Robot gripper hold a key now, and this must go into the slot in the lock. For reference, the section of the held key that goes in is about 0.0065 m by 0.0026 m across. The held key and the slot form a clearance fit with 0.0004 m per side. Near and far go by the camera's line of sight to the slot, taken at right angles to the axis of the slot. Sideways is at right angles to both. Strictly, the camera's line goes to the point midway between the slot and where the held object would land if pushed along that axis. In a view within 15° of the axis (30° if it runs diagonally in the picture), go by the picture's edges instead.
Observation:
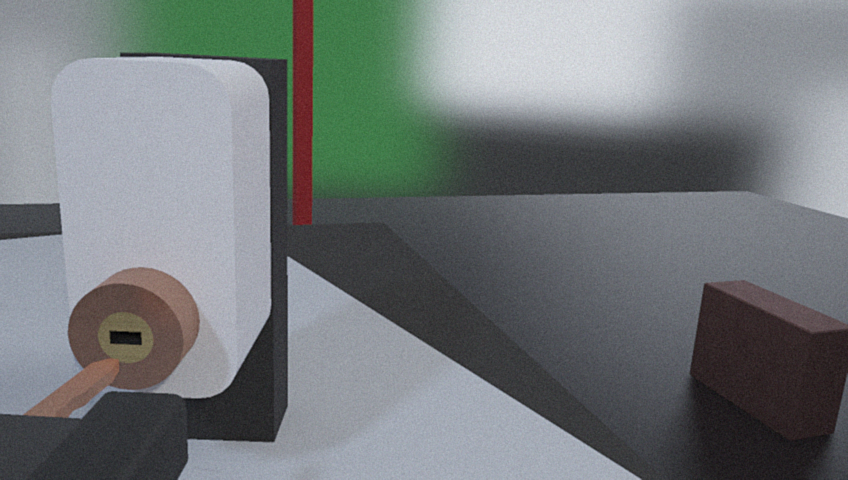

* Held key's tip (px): [114, 364]
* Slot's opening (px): [125, 337]
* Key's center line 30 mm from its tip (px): [30, 431]
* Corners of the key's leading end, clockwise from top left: [109, 358], [118, 359], [119, 370], [109, 370]
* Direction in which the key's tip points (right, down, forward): [0.02, -0.20, 0.98]
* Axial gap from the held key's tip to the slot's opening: 15 mm
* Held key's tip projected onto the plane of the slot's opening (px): [141, 336]
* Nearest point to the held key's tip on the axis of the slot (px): [97, 365]
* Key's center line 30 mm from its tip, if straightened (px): [38, 441]

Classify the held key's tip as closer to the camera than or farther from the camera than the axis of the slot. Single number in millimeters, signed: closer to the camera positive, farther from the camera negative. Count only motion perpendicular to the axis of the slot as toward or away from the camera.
3

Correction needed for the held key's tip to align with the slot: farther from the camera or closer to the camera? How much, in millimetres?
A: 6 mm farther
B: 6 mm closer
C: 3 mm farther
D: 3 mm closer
C

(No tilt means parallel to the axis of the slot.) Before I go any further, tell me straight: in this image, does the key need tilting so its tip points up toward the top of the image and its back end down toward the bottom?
Yes

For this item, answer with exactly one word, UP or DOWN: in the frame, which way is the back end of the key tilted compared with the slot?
UP
